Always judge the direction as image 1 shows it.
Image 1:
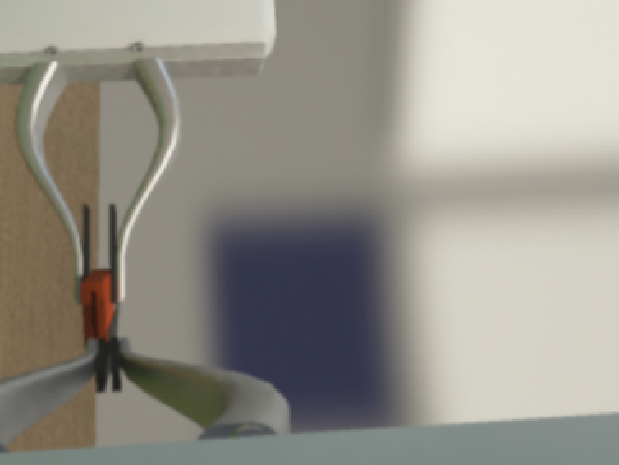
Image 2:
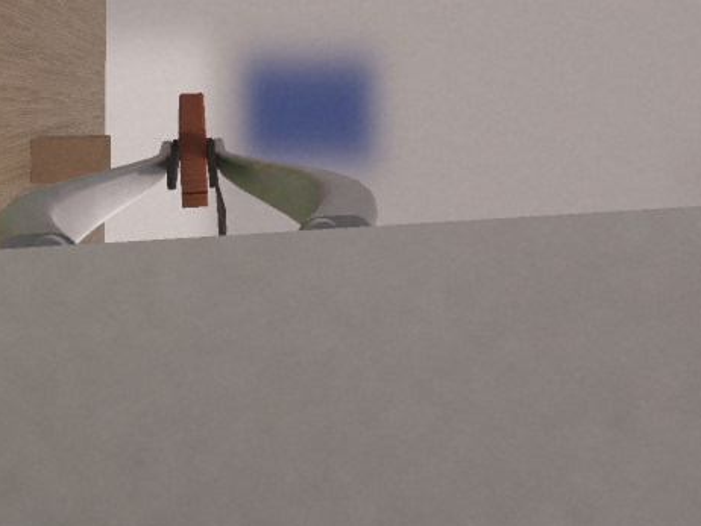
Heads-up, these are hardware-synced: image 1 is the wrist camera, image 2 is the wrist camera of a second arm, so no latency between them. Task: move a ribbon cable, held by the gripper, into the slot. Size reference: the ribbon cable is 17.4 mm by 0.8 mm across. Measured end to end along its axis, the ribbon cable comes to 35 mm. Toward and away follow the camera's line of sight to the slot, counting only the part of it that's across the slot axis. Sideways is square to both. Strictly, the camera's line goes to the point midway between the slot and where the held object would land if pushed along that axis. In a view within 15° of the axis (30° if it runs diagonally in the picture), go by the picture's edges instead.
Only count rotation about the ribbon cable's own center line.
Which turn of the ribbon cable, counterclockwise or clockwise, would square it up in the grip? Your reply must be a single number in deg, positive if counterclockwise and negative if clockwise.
+5.9

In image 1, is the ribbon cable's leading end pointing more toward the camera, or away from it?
away

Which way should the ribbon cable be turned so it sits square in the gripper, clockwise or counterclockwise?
counterclockwise
